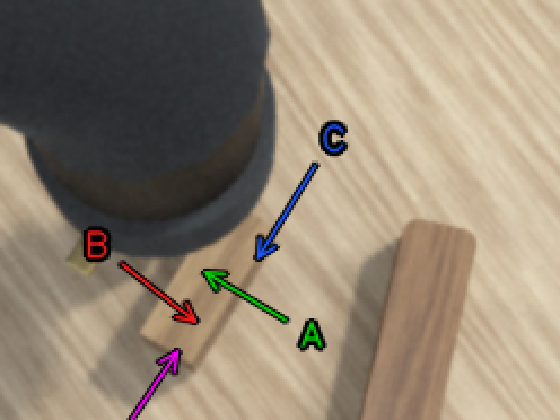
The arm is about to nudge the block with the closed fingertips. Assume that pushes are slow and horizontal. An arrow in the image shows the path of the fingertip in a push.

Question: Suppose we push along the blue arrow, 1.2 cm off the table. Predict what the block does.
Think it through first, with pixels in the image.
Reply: The push goes from (315, 165) to (258, 257).
In the image, it goes mostly down.
The center of mass is at (209, 287).
The push's line passes right of the center of mass.
Pushing down, right of the center of mass, turns it clockwise.
Answer: It slides, and turns clockwise by about 10° (seen from above).
